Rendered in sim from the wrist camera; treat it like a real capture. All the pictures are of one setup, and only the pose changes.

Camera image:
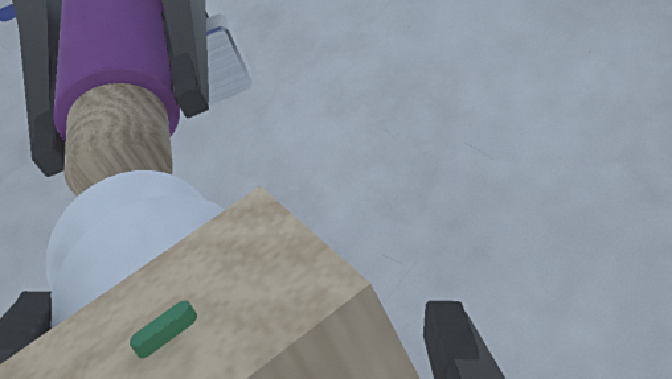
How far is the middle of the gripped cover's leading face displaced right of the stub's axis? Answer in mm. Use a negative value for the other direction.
3

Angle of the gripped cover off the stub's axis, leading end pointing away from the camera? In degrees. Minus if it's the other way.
24

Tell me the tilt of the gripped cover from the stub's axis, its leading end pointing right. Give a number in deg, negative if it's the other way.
-12

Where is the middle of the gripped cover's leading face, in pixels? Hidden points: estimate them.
(134, 251)

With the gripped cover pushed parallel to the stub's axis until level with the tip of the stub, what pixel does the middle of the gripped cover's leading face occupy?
(131, 169)

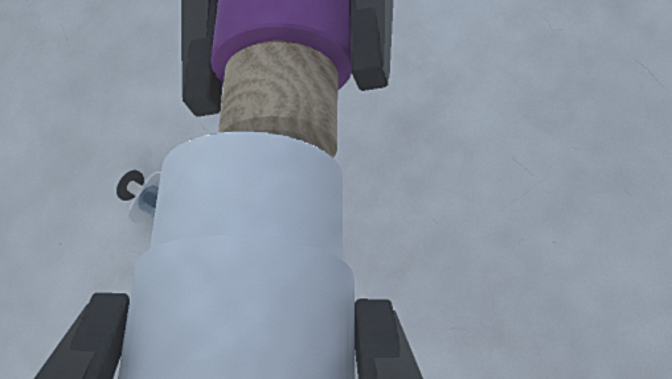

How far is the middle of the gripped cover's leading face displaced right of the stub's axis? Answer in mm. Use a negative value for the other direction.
-5

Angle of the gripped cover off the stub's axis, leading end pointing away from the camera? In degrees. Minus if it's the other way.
-1

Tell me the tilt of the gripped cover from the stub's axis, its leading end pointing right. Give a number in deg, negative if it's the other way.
0

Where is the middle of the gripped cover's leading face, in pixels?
(252, 175)

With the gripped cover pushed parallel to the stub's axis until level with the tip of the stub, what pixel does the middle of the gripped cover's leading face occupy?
(255, 145)

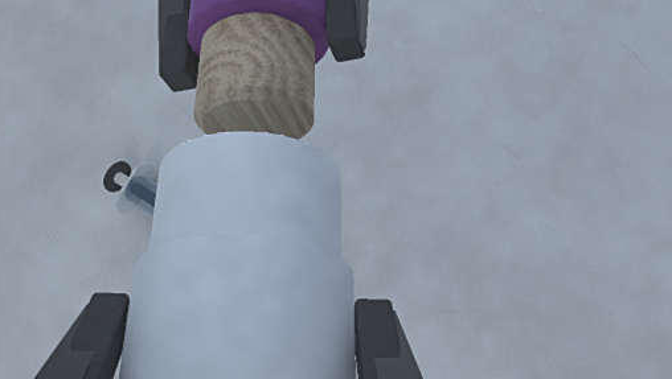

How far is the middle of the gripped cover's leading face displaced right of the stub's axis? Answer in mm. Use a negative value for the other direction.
0

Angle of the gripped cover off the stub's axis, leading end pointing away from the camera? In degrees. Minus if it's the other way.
0

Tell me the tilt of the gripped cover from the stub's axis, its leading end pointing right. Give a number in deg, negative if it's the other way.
0

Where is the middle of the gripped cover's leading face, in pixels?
(250, 175)

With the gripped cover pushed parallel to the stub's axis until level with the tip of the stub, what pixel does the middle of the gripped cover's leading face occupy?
(253, 126)

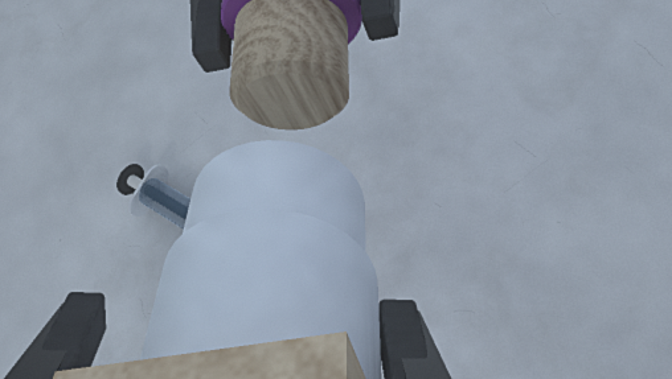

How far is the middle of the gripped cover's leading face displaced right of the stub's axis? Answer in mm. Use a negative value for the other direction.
-2

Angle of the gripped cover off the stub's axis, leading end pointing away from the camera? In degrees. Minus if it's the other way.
19

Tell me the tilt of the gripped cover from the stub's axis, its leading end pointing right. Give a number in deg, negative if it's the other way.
3

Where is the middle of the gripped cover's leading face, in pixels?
(278, 204)

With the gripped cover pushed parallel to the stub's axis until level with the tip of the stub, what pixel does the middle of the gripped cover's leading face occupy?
(280, 133)

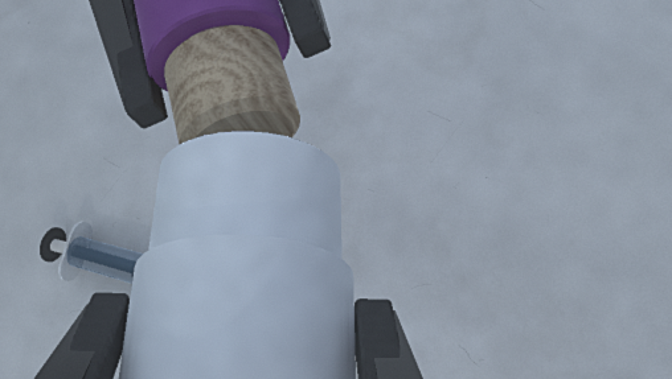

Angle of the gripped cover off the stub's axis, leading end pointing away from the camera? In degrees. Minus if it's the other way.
0

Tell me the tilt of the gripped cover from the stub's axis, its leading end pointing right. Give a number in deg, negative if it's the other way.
16

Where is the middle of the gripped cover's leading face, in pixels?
(250, 175)

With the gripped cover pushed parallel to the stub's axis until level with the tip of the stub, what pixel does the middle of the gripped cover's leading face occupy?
(243, 146)

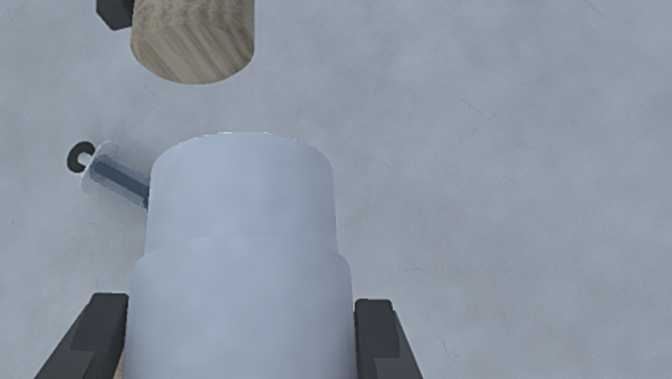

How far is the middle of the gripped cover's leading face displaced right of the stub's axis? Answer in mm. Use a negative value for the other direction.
11

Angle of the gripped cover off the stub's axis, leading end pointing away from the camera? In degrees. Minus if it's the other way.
0

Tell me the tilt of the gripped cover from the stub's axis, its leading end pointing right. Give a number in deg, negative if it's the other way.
0

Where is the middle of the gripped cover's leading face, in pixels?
(242, 175)

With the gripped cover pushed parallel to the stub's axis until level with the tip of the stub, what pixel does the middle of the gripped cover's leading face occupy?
(243, 84)

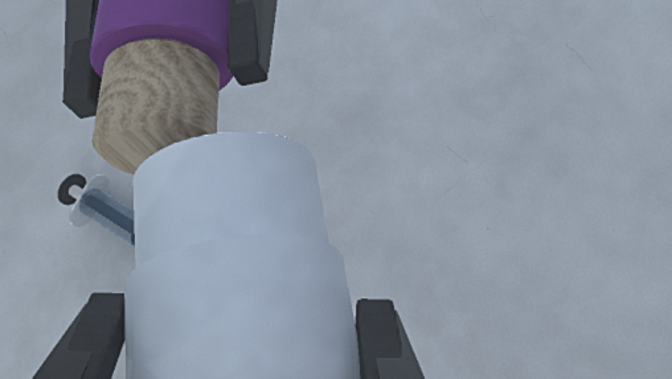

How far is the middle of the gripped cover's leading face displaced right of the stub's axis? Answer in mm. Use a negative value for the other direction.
15

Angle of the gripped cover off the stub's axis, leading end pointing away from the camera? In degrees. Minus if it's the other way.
0

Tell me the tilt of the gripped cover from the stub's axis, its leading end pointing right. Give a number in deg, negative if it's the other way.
-8

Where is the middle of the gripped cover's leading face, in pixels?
(225, 174)

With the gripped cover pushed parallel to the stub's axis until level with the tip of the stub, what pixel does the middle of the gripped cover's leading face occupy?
(226, 147)

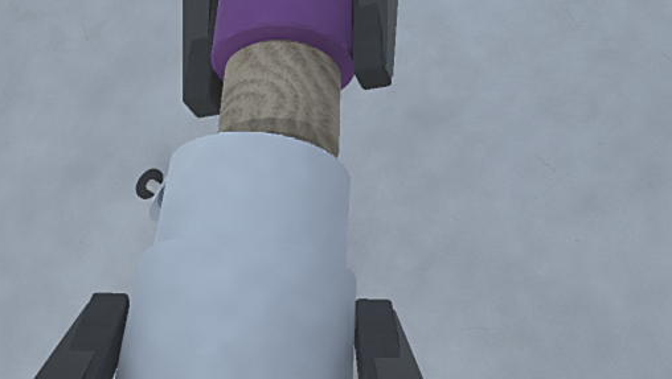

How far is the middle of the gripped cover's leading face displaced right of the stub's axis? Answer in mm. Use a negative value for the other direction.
-3

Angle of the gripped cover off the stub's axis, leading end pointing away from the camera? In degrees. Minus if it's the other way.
-1

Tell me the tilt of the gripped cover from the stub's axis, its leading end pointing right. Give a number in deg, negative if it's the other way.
2

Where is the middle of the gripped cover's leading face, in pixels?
(260, 174)

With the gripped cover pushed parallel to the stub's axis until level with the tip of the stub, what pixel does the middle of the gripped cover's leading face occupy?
(262, 153)
